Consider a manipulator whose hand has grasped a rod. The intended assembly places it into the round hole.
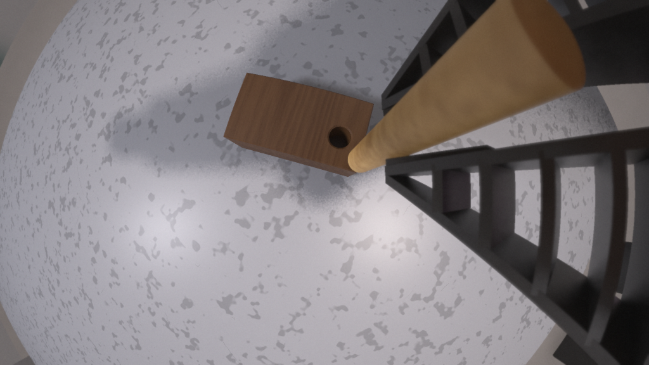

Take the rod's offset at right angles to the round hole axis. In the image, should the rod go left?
Yes

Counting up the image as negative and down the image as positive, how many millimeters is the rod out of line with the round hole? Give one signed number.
+13.6 mm

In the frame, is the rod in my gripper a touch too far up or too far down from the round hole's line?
down

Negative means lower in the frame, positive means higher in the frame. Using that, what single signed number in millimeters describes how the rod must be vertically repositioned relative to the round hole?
+13.6 mm
